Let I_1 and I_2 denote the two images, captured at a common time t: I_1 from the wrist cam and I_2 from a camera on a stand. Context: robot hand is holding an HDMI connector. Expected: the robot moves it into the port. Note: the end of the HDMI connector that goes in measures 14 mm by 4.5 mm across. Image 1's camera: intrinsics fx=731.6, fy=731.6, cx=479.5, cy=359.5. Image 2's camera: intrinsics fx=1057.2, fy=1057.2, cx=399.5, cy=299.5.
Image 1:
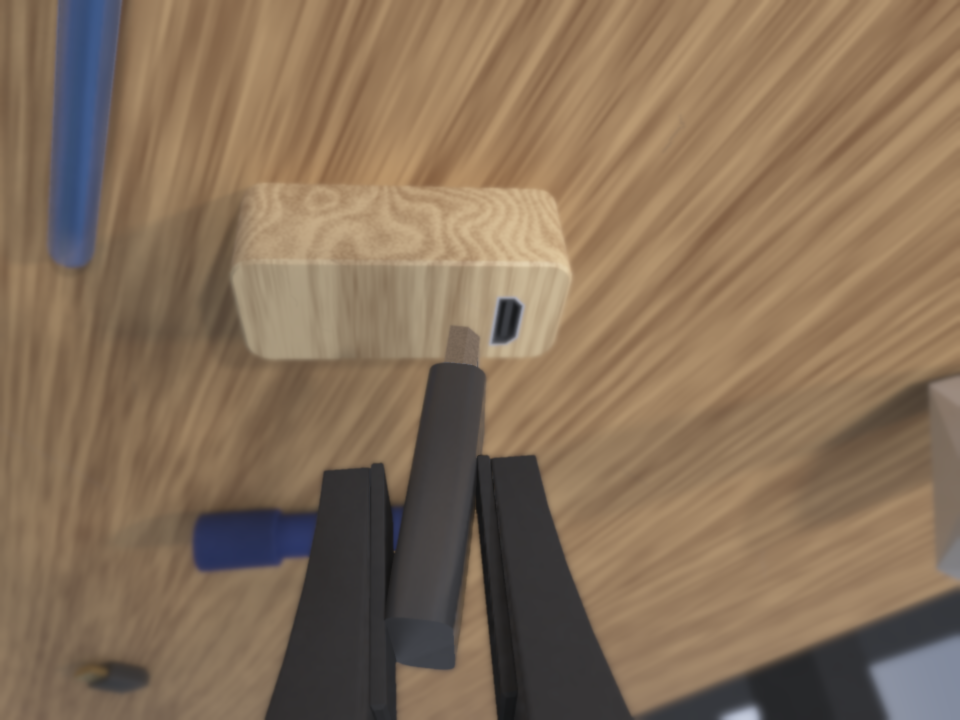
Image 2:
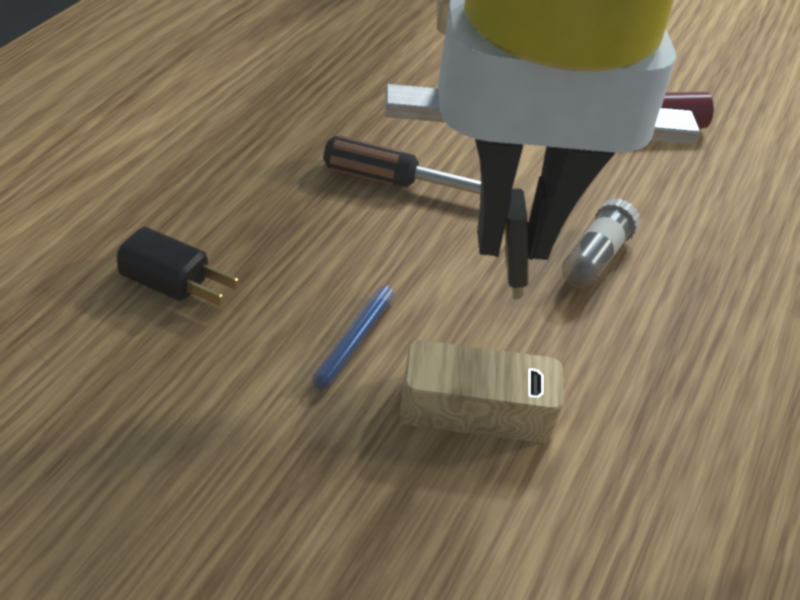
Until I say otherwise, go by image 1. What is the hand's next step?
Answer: Tilt the HDMI connector's back end 11° to the right, pivoting on its leading end. Twist it 5° clockwise, as seen from its back end. Move the HDMI connector 8.1 mm to the right and 27.4 mm further from the camera. Then slide it straight in.
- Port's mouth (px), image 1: (507, 321)
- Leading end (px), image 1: (465, 354)
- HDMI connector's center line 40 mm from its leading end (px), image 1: (427, 608)
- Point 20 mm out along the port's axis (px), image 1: (518, 400)
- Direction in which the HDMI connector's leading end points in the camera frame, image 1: [0.11, -0.79, 0.61]
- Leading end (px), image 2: (517, 288)
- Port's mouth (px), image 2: (535, 383)
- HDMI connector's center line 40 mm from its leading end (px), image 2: (515, 212)
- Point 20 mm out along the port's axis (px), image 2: (545, 350)
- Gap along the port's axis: 28.6 mm
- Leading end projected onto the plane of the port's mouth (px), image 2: (505, 336)
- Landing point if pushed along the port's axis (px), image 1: (453, 229)
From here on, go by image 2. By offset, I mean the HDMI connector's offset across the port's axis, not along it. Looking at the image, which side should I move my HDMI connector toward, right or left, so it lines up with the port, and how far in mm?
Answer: Right, 17.5 mm
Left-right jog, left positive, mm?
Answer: -17.5 mm
